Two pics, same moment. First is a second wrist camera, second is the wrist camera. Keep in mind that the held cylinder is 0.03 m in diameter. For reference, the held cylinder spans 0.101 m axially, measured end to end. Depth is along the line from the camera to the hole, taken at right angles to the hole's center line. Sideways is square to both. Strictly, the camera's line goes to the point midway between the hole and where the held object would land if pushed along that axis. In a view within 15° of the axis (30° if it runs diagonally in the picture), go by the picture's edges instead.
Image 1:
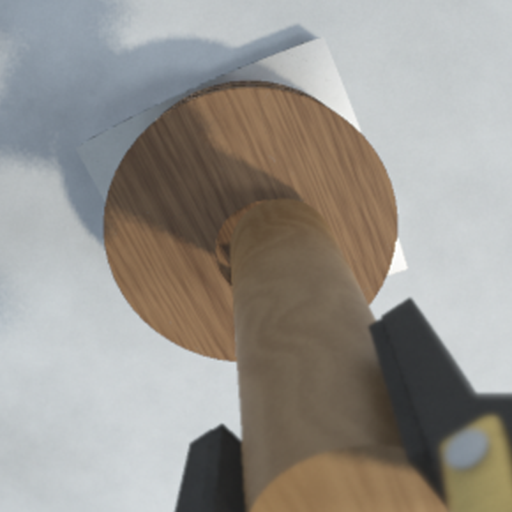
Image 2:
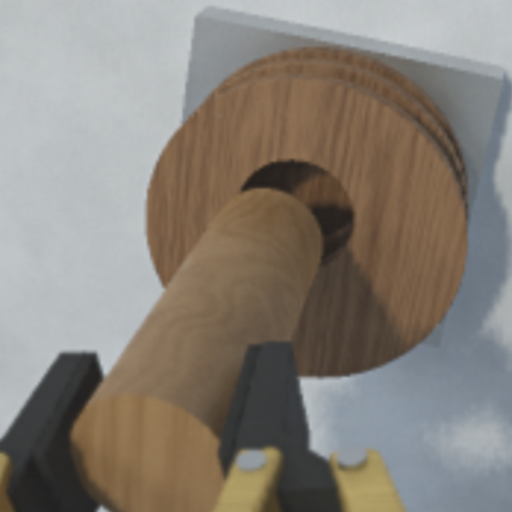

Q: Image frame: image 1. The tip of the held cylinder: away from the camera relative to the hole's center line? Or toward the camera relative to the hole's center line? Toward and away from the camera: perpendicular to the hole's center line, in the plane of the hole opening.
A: Toward

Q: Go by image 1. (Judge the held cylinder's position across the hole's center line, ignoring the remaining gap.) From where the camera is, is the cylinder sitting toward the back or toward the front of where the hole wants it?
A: front

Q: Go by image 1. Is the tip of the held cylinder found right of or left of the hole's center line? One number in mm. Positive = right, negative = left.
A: 4.0

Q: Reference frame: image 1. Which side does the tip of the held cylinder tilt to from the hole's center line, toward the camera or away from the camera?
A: Toward

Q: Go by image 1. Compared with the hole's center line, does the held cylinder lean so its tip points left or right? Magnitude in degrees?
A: Left, 1.4°

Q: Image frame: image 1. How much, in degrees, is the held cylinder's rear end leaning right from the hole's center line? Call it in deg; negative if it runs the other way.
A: 1.4

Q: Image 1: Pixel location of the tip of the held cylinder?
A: [281, 247]

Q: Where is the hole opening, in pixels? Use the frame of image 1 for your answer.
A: [269, 251]

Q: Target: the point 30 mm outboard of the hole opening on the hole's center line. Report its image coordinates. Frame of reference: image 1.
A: [274, 291]

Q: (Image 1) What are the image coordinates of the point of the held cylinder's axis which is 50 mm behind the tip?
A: [305, 336]

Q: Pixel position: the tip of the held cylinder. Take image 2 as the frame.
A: [267, 241]

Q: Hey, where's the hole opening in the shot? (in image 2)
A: [294, 216]

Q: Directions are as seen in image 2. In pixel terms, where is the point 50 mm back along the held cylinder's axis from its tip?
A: [220, 330]

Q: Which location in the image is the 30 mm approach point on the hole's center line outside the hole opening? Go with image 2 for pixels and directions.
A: [273, 265]

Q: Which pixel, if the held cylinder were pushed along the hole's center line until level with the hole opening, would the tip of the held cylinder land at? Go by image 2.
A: [275, 224]

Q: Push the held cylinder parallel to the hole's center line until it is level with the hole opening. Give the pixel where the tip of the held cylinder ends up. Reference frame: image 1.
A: [279, 235]
